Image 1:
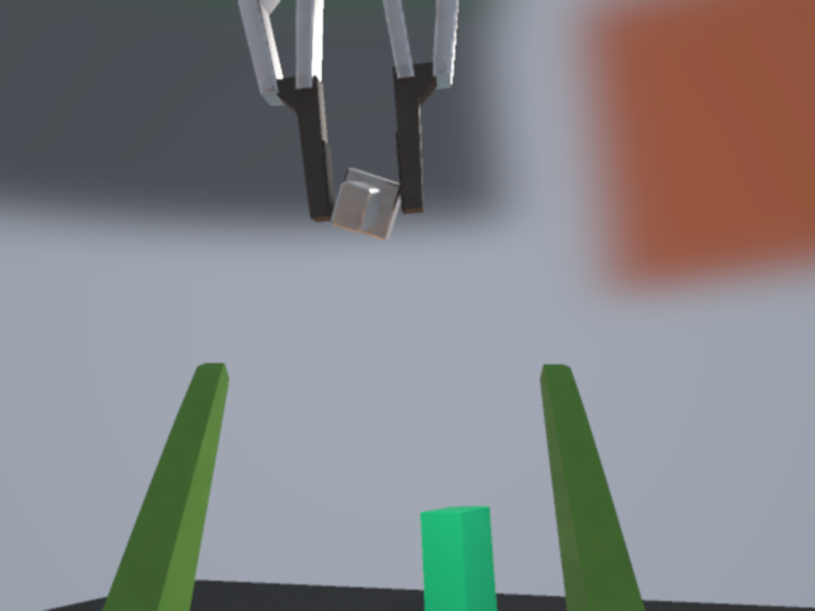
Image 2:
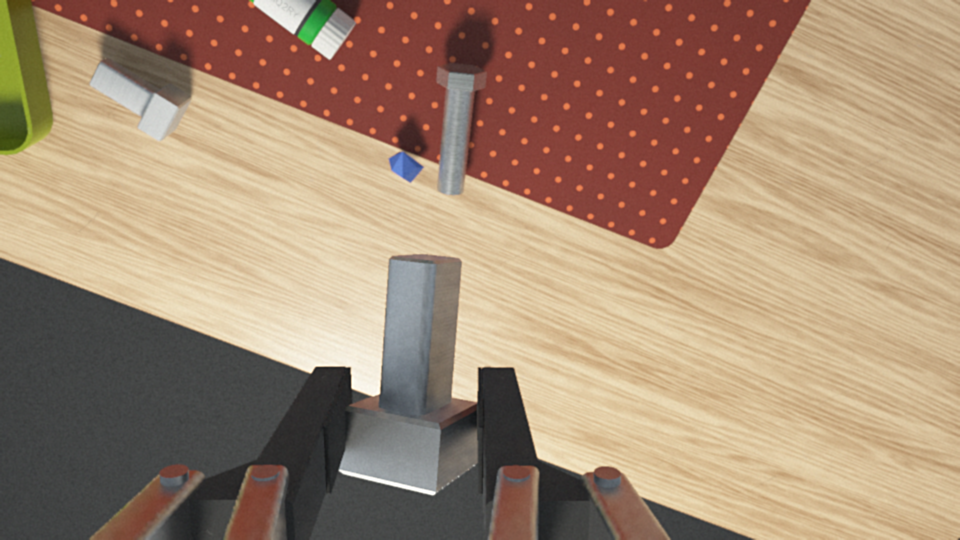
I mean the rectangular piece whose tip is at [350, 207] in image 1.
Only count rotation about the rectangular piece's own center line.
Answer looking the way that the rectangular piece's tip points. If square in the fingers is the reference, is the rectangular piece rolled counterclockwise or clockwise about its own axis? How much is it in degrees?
23° counterclockwise
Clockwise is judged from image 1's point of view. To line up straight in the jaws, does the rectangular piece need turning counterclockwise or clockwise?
counterclockwise
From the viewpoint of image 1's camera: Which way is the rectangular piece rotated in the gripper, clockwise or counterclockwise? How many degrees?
23° clockwise
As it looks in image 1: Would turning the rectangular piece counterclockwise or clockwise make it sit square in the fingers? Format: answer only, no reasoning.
counterclockwise
